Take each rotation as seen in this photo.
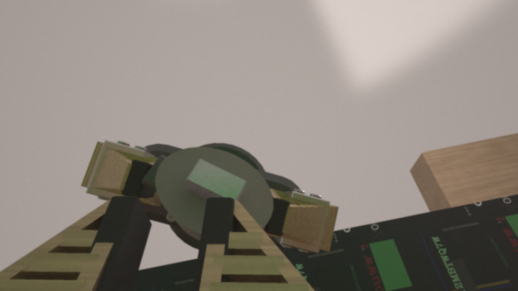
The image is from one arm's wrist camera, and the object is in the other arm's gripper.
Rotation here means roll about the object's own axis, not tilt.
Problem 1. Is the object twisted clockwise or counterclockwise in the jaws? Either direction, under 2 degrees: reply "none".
clockwise

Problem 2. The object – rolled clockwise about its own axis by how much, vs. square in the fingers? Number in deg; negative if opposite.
11.5
